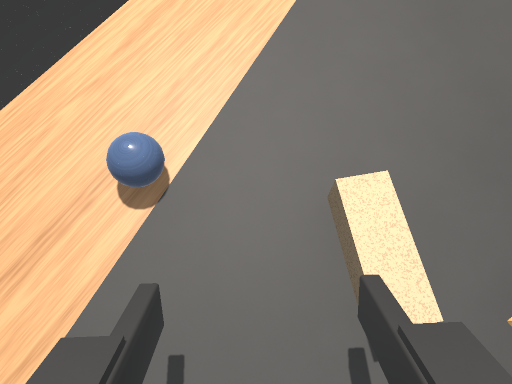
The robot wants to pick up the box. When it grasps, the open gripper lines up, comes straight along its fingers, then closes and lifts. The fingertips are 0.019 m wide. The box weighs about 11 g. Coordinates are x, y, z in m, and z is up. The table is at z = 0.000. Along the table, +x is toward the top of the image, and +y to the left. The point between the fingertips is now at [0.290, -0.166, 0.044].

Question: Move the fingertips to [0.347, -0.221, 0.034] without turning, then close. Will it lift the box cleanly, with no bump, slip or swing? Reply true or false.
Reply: false

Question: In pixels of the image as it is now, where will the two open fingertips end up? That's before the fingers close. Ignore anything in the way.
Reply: [299, 179] and [458, 172]

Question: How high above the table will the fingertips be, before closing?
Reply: 0.034 m
